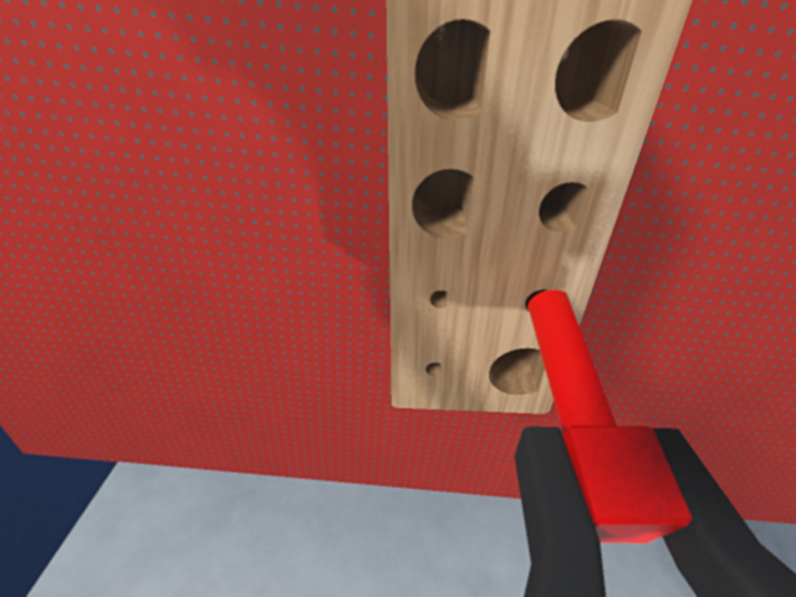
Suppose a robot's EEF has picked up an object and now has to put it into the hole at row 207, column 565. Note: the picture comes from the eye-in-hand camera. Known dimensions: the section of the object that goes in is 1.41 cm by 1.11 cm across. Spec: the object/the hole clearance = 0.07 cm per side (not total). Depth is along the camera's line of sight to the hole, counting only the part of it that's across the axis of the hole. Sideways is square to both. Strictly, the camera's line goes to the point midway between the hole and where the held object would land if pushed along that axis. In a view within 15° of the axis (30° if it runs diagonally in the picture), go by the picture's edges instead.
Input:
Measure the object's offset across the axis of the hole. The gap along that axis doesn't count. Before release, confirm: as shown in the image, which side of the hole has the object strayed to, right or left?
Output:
Left

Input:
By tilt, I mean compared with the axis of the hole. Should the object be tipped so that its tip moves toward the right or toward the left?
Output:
Its tip should move toward the left.

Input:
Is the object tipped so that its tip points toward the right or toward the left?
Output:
Its tip points toward the right.

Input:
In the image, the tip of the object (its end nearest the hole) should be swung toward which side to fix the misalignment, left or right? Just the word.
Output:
left

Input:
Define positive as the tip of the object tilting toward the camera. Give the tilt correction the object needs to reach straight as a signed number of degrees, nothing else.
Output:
-11

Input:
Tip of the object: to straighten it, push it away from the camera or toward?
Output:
Away

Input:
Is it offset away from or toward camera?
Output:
Away
